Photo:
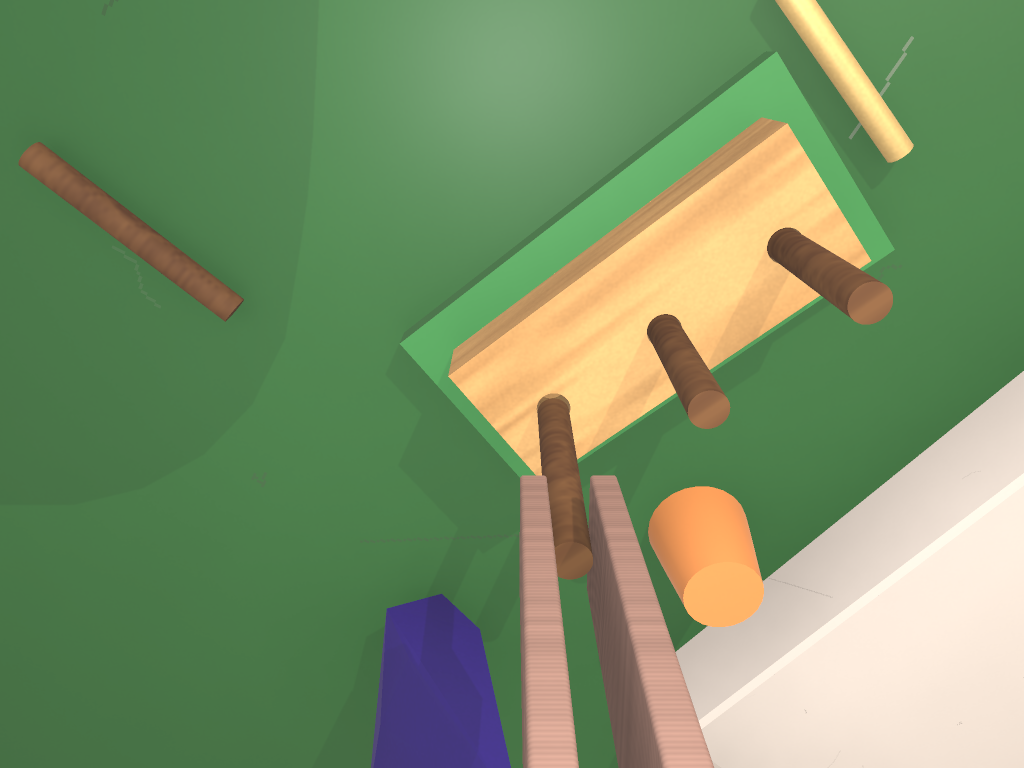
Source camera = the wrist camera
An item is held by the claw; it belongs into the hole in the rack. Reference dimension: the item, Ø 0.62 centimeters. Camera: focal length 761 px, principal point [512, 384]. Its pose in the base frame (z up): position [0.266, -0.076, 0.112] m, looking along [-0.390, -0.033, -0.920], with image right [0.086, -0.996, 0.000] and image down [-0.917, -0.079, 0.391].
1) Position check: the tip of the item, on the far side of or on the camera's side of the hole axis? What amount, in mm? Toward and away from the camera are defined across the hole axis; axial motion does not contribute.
0.1 mm to the camera's side

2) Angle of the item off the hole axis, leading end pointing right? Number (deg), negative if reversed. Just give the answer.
0

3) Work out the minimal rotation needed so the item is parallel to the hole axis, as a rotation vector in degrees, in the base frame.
[0, 0, 0]

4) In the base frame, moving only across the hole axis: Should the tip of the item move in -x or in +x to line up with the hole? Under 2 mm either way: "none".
none

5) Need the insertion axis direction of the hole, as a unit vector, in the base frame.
[0.00, 0.00, -1.00]

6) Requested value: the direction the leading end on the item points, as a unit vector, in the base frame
[0.00, 0.00, -1.00]

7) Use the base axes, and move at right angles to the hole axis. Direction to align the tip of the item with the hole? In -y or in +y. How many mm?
0.1 mm -y

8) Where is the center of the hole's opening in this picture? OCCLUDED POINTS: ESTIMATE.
[553, 408]

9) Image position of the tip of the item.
[553, 412]

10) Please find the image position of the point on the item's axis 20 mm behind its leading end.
[559, 462]

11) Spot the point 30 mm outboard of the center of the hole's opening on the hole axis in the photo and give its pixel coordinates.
[562, 487]

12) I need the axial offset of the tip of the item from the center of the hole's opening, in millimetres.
1.9

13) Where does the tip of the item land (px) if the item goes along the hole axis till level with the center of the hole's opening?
[552, 408]

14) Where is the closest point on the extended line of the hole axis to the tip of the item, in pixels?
[554, 412]

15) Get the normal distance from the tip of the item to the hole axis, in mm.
0.2
